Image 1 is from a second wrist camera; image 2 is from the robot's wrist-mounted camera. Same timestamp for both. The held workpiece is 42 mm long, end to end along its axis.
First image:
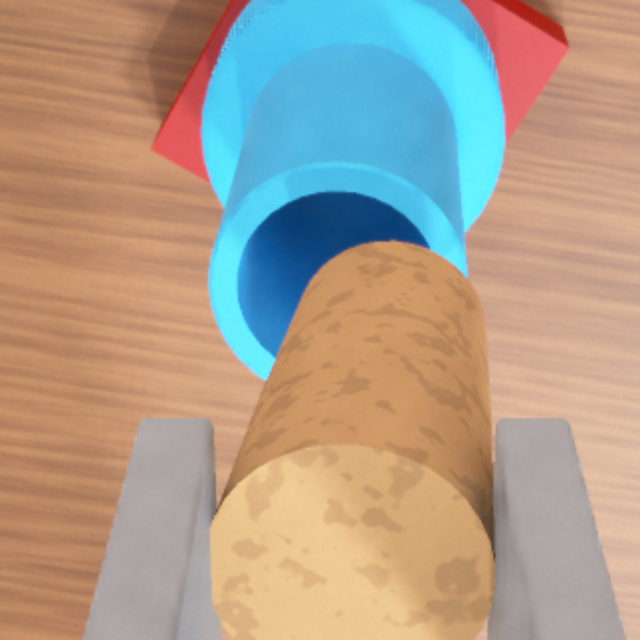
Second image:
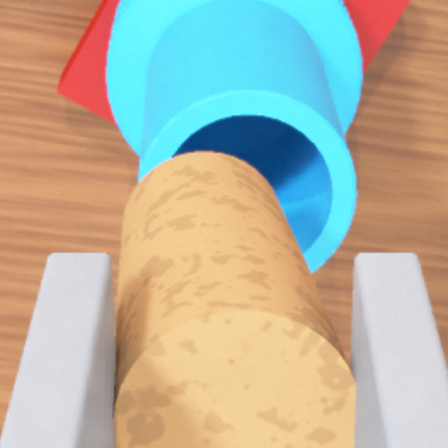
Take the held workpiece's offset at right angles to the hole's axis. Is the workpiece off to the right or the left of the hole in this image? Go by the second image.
The left
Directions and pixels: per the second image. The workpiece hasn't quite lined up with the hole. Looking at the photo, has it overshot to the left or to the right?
It has overshot to the left.
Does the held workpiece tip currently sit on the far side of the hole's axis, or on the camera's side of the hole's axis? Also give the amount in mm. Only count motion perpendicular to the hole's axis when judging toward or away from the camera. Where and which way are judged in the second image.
camera's side, 0.5 mm
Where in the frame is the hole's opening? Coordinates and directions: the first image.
[337, 287]
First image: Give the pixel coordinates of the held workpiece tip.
[390, 330]
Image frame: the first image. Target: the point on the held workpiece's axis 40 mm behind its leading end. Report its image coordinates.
[351, 556]
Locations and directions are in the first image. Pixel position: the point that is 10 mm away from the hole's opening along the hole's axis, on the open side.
[333, 329]
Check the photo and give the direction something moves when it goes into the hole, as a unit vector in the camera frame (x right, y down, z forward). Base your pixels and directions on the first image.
[0.03, -0.45, 0.89]
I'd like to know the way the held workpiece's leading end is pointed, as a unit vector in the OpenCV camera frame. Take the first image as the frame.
[0.09, -0.45, 0.89]
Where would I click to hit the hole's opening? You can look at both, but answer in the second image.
[247, 196]
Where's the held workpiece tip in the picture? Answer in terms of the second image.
[202, 227]
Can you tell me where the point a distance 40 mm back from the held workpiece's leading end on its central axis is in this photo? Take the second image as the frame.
[235, 408]
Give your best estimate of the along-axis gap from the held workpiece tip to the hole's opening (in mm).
9.6 mm
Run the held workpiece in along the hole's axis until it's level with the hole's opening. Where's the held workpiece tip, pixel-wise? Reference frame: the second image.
[201, 195]
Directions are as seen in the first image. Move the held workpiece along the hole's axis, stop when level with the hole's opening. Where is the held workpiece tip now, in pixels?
[391, 289]
